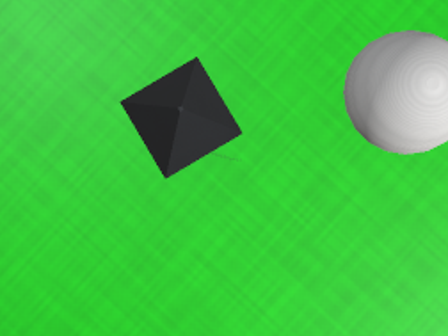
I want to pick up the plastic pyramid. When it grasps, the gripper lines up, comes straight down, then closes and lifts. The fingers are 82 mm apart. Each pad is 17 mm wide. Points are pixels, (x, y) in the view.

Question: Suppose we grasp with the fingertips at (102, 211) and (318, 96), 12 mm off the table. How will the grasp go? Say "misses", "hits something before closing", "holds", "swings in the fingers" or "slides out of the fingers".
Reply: slides out of the fingers
